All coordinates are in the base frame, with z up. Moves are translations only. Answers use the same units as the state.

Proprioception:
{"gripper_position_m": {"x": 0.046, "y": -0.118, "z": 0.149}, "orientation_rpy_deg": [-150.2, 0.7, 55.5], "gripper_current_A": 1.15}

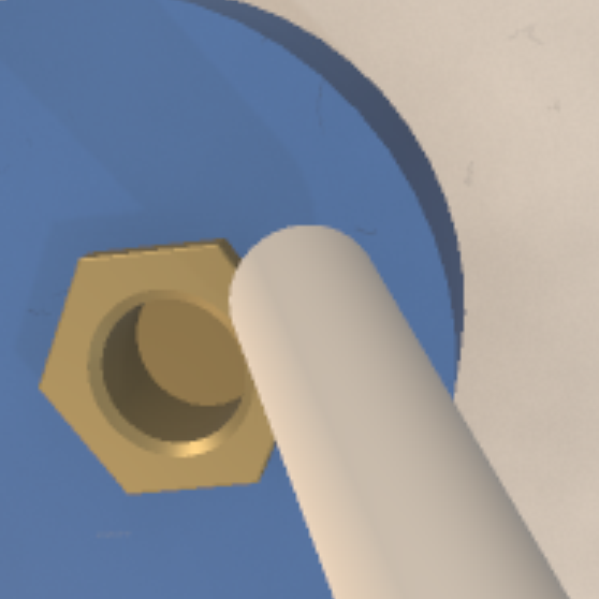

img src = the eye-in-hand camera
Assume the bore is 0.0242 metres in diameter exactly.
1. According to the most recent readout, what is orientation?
[-150.2, 0.7, 55.5]
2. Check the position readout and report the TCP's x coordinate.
0.046 m
